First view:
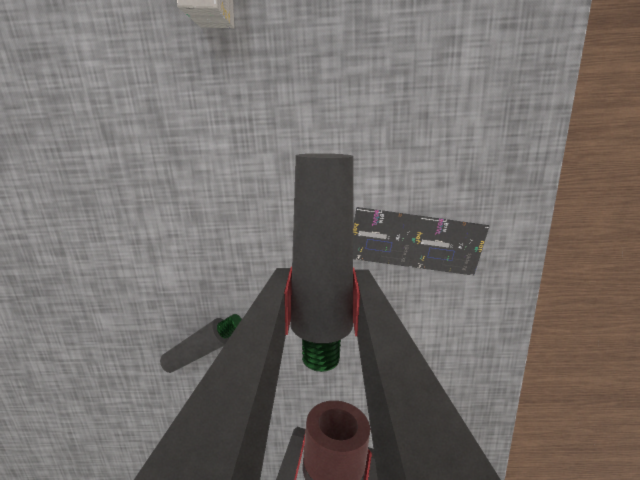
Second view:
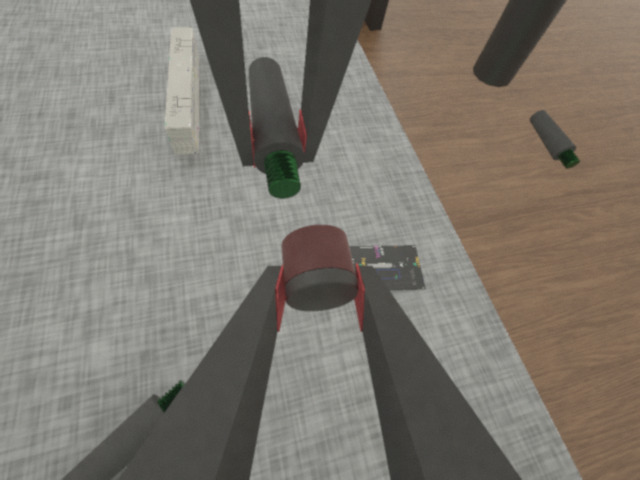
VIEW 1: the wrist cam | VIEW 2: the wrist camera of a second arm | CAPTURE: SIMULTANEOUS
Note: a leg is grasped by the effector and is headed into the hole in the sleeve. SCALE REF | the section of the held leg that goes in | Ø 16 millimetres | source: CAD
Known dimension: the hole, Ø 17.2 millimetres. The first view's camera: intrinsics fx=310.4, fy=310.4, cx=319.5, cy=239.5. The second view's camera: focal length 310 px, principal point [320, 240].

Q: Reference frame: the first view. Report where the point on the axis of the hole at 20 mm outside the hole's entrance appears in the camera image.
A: [342, 383]
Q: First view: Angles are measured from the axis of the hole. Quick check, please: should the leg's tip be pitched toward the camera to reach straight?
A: Yes
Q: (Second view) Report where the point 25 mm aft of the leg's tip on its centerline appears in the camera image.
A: [277, 148]
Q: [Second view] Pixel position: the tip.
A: [285, 190]
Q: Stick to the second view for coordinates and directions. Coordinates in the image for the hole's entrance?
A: [314, 243]
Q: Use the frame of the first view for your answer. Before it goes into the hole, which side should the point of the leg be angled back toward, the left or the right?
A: It should be angled back toward the left.
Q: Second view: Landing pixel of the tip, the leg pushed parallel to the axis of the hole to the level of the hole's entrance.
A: [290, 245]
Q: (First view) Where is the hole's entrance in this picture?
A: [338, 423]
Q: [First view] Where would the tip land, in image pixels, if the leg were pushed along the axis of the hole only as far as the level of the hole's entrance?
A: [315, 421]
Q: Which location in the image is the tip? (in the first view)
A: [321, 358]
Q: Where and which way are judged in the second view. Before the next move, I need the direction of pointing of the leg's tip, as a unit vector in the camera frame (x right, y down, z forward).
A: [0.19, 0.89, -0.41]
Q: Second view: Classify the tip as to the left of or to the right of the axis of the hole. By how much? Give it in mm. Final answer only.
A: Left, 10 mm
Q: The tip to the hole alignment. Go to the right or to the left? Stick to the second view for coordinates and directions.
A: Right
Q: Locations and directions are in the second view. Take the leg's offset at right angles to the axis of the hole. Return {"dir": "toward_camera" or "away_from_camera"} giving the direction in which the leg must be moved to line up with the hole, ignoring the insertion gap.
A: {"dir": "away_from_camera"}
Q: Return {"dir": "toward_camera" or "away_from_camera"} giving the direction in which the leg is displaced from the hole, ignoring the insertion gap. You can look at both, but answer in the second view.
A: {"dir": "toward_camera"}
